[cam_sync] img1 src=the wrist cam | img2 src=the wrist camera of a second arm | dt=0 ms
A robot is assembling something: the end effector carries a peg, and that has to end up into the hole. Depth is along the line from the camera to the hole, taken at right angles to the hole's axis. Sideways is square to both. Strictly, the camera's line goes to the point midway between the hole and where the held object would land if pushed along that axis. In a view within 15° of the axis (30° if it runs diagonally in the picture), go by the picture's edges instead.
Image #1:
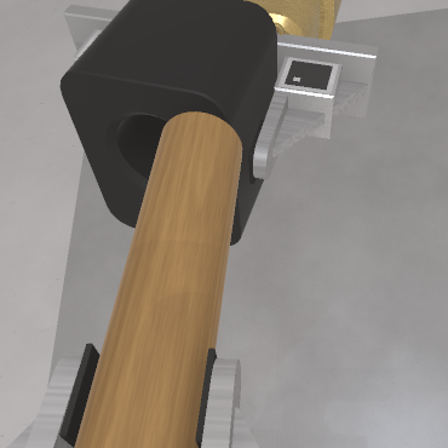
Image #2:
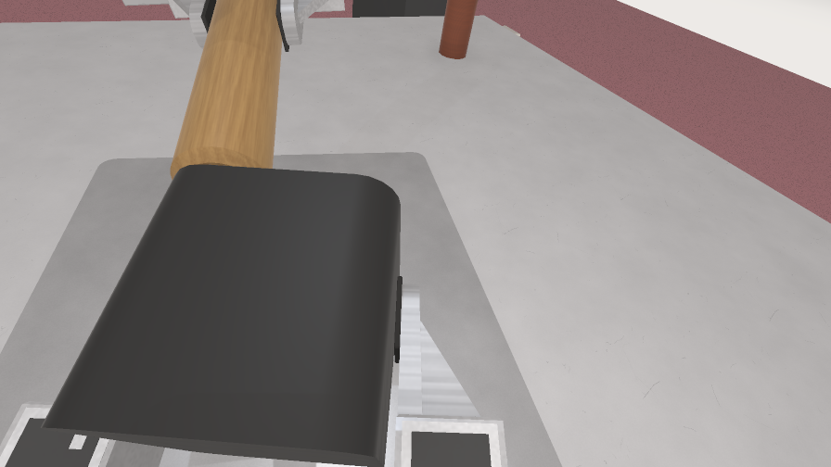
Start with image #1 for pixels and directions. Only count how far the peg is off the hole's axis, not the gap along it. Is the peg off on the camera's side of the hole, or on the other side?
the camera's side
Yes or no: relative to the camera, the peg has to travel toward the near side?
No
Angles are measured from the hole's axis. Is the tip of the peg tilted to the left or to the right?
The tip is tilted to the left.
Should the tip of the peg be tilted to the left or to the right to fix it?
The tip should be tilted to the right.
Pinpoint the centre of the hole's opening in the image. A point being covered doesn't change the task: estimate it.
(156, 159)
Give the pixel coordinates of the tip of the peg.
(203, 141)
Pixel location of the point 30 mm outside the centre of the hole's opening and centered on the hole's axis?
(102, 249)
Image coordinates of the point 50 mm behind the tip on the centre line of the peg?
(163, 337)
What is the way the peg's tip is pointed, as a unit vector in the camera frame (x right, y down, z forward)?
[0.03, -0.84, 0.54]
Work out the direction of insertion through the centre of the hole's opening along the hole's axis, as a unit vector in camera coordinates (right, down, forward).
[0.23, -0.81, 0.54]
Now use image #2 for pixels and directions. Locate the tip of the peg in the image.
(221, 189)
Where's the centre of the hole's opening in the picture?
(304, 236)
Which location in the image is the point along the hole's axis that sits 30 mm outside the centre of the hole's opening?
(329, 137)
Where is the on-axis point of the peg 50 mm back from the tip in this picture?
(245, 45)
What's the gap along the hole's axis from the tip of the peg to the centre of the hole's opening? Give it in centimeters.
0.3 cm
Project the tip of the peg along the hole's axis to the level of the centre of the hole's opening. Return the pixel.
(216, 200)
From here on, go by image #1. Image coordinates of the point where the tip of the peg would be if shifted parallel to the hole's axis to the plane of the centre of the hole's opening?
(207, 133)
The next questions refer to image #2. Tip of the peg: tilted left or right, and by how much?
Right by 10°
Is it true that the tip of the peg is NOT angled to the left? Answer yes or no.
yes
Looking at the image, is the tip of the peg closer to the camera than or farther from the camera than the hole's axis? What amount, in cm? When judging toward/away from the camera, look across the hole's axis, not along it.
Closer, 0.3 cm
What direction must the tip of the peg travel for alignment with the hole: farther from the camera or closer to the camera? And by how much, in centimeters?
Farther, 0.3 cm
